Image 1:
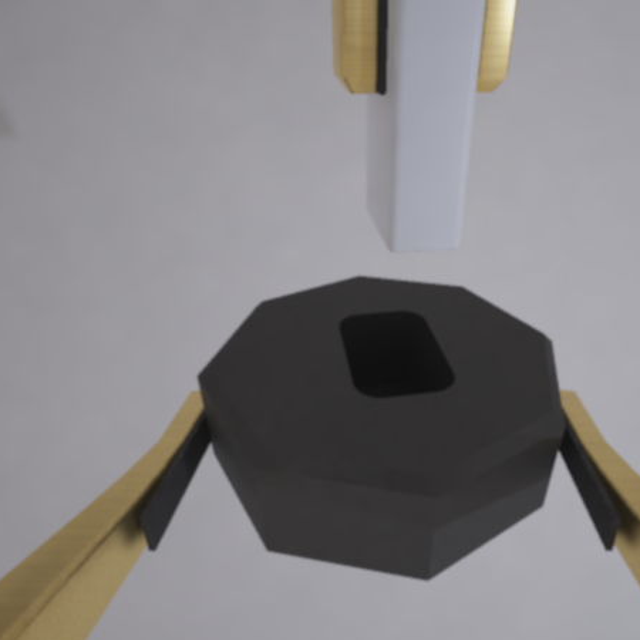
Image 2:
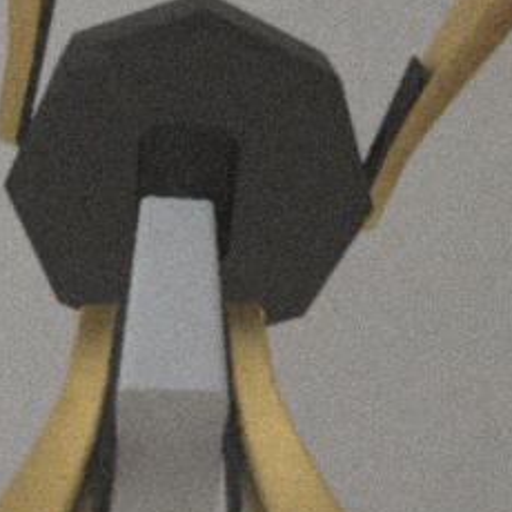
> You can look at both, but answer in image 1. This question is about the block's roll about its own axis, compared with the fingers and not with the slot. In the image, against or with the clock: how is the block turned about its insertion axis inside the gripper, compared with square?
with the clock

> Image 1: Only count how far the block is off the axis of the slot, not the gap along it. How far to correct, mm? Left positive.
1.9 mm

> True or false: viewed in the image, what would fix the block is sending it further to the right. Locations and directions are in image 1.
False
